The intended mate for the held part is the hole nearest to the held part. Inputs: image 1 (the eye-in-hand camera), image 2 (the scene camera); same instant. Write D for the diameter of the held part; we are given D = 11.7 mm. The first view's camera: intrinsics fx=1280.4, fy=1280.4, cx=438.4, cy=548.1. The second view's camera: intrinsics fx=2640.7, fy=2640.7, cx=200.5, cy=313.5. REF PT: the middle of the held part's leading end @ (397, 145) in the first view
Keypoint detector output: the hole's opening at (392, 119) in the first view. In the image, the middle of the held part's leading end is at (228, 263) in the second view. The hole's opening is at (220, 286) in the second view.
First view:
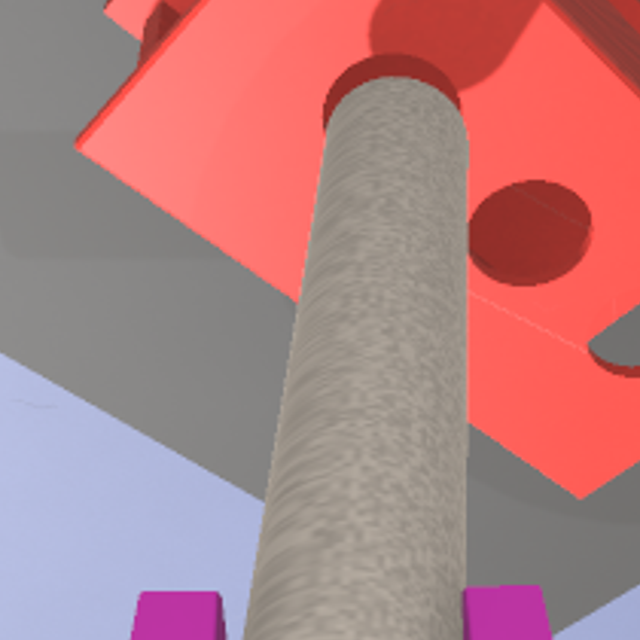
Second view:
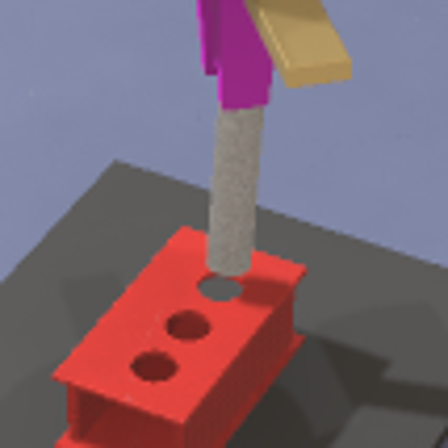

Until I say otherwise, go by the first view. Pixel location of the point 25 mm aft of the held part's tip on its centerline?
(381, 326)

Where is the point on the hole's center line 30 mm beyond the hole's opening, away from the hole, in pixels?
(407, 350)

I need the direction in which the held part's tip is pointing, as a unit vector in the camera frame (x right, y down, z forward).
[0.02, -0.71, 0.70]

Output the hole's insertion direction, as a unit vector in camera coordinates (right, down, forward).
[-0.06, -0.76, 0.64]

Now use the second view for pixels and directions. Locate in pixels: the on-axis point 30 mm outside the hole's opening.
(222, 194)

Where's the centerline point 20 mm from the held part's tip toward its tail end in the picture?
(233, 197)

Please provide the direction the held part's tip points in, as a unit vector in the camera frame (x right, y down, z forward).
[-0.06, 0.82, 0.56]

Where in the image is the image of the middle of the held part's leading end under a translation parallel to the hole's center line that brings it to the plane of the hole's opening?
(228, 285)

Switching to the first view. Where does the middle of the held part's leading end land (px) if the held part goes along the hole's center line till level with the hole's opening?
(394, 97)

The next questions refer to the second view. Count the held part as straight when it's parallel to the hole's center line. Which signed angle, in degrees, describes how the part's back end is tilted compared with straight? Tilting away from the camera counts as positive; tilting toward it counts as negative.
+6°

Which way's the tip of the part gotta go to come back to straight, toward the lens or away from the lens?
Away

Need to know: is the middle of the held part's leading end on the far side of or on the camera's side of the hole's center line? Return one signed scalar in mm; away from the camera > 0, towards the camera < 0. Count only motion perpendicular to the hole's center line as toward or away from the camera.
0.5

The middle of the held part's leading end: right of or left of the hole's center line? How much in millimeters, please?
2.0 mm right

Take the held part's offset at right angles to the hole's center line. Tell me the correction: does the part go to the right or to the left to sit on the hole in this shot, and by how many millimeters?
To the left, 2.0 millimeters

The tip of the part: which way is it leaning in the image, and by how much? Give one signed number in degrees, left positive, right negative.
3°

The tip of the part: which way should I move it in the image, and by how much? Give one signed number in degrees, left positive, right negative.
-3°
